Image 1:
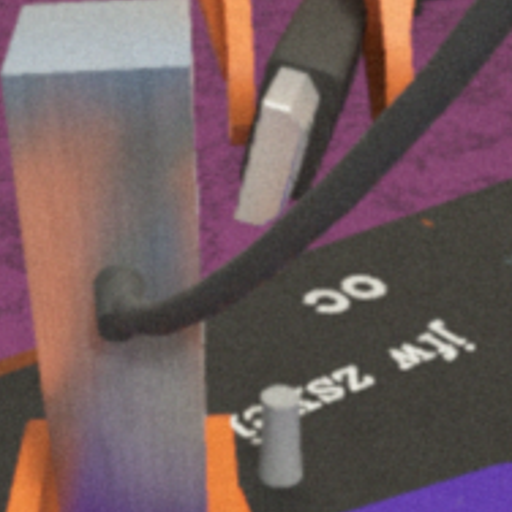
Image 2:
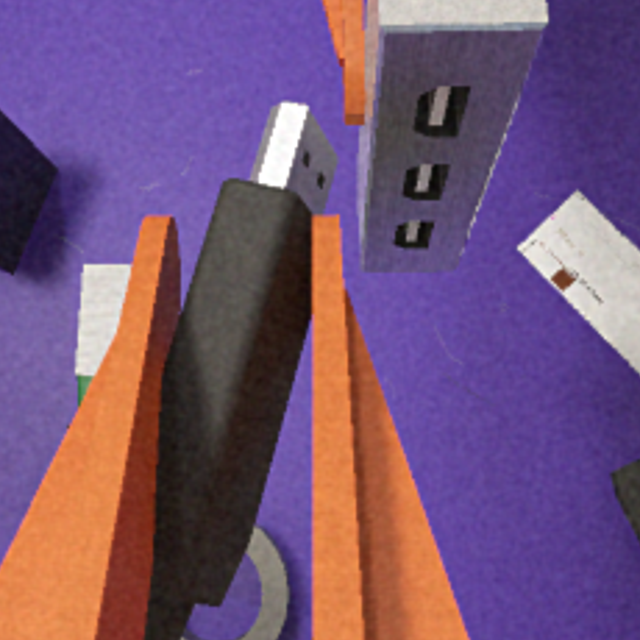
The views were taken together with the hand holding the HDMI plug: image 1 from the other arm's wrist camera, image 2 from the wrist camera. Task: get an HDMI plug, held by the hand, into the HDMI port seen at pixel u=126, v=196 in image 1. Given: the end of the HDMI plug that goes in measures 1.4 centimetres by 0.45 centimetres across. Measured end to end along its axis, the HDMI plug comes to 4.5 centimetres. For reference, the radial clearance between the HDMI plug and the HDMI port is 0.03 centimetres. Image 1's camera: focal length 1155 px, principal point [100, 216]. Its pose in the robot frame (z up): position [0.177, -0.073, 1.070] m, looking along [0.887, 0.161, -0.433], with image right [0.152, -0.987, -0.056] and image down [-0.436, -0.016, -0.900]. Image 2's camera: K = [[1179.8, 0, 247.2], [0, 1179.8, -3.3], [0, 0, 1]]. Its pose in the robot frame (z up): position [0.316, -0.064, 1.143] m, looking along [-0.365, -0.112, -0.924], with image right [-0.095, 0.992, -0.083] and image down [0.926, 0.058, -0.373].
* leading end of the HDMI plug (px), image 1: [269, 169]
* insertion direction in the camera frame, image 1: [-0.06, 0.51, -0.86]
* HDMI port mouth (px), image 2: [439, 113]
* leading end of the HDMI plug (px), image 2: [304, 127]
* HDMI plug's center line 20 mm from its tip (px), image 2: [249, 315]
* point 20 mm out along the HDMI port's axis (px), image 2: [452, 305]
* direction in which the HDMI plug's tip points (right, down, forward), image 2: [0.29, -0.87, 0.40]
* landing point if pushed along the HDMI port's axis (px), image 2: [304, 110]
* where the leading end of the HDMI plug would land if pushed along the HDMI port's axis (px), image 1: [270, 178]
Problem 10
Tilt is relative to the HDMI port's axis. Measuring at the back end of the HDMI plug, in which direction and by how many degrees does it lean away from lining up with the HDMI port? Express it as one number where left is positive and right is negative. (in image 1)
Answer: -16°
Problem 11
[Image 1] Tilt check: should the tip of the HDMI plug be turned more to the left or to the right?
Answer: right
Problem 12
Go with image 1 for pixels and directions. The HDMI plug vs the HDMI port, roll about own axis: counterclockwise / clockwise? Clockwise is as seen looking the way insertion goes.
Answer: counterclockwise
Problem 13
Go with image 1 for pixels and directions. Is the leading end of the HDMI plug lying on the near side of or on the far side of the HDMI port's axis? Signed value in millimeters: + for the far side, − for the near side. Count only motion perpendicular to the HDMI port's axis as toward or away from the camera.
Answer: -1.5
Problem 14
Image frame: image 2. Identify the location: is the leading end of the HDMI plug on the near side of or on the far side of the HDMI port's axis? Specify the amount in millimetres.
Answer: near side, 1.9 mm
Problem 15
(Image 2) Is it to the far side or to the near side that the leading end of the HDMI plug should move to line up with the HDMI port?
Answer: far side
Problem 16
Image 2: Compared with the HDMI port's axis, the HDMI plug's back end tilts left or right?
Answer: left
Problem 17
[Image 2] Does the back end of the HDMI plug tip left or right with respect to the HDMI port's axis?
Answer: left
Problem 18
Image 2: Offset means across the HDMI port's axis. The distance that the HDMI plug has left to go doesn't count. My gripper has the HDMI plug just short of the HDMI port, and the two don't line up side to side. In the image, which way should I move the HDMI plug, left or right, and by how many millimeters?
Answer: Right, 14.2 mm
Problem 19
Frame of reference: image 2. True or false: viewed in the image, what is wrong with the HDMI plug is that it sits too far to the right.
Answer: False
